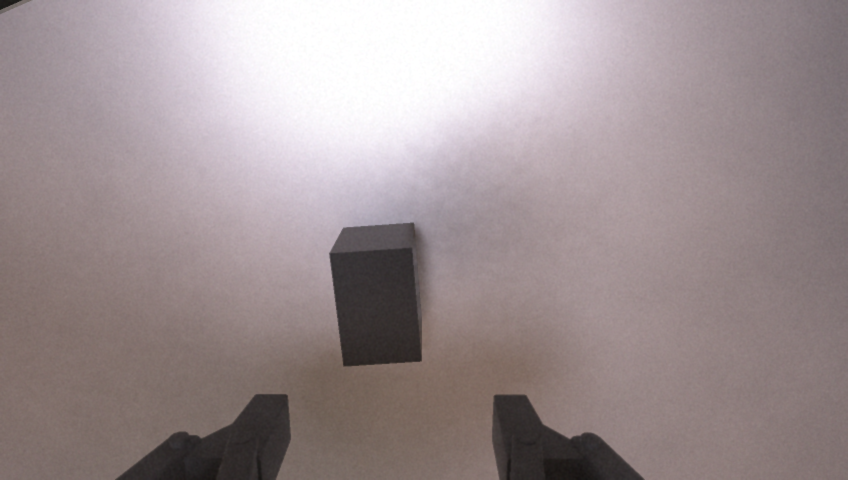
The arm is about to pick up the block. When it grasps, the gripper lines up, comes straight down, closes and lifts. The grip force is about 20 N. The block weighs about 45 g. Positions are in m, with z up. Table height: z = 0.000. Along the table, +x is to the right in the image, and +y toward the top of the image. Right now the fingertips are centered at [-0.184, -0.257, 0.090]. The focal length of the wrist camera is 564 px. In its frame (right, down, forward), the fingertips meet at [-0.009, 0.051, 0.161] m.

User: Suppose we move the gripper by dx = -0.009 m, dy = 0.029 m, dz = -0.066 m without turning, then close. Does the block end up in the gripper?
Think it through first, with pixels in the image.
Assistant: Open fingertips: [300, 252] and [451, 252]
Their height above the table: 0.024 m
Way in: clear.
The fingers overlap it by 0.012 m from their tips.
Width at the pads: 0.030 m
Once gripped, the pads press on it head-on.
Weight: about 45 g
Center of mass: [380, 291], 0.019 m horizontally from the middle of where it's gripped
The pads can hold that.
Answer: Yes
